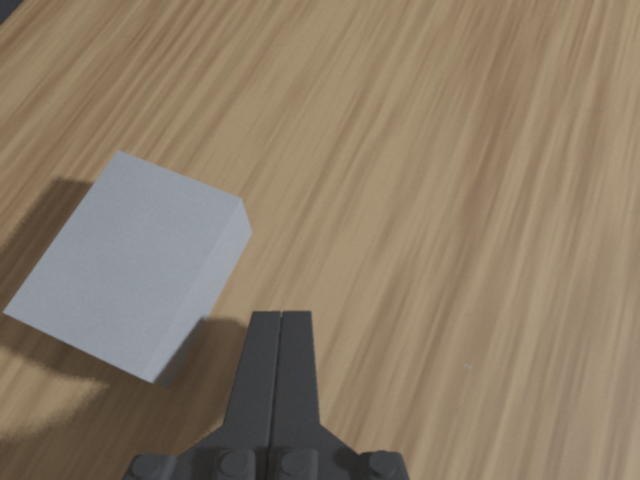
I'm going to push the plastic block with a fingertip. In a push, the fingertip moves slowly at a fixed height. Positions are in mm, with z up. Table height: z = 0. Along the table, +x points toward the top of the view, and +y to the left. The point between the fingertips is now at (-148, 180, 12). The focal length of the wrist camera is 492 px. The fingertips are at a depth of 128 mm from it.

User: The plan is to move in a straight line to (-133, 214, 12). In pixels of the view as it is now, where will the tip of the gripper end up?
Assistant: (162, 275)

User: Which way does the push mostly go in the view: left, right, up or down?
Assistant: left

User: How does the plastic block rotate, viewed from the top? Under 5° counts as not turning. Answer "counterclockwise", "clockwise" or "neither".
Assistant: neither
